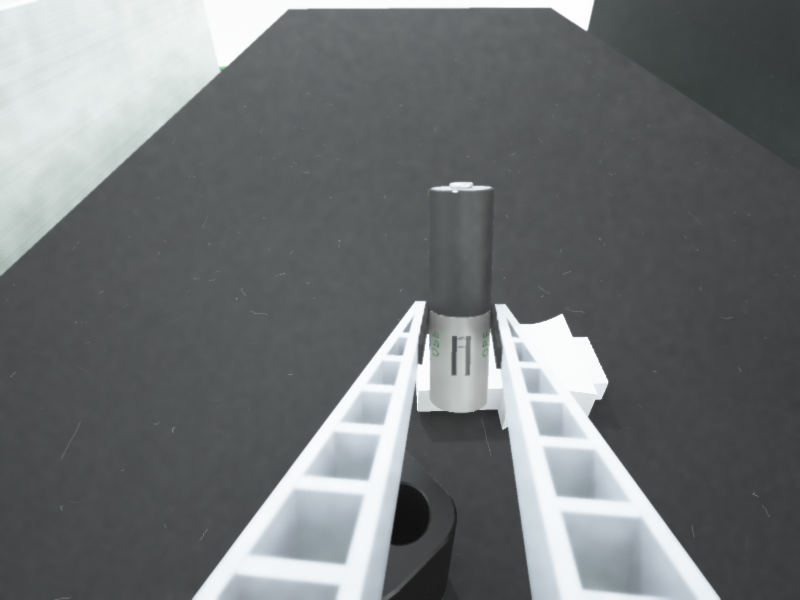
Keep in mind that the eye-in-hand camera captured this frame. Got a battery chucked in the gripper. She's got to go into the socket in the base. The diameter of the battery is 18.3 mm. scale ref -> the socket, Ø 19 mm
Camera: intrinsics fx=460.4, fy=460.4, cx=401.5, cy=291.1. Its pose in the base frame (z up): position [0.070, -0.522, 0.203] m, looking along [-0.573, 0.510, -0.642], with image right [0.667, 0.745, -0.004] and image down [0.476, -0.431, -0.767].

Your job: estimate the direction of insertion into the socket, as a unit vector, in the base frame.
[0.00, 0.00, -1.00]
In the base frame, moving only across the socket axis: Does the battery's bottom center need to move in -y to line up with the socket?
Yes
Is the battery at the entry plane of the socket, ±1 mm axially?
No
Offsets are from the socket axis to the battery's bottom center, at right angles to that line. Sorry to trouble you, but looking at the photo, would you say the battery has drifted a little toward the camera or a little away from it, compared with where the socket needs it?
away
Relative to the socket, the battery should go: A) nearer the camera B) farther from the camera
A
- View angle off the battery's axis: 60.7°
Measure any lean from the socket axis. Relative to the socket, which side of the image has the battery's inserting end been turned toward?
Right
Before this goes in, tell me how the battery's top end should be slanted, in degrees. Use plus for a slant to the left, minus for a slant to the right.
-3.4°
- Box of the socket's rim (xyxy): [369, 483, 429, 543]
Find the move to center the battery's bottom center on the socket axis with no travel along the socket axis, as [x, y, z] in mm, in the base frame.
[4.7, -29.3, 0.0]
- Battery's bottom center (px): [458, 398]
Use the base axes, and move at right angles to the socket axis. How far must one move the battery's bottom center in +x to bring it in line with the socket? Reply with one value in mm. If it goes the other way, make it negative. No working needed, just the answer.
4.7
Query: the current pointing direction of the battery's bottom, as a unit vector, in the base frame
[0.31, -0.25, -0.92]
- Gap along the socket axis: 27.4 mm
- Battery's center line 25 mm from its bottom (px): [459, 323]
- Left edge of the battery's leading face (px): [429, 397]
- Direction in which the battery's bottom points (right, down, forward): [0.02, 0.96, 0.28]
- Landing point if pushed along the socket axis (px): [452, 446]
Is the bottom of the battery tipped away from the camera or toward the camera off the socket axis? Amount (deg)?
Toward, 23.4°
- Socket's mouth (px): [399, 512]
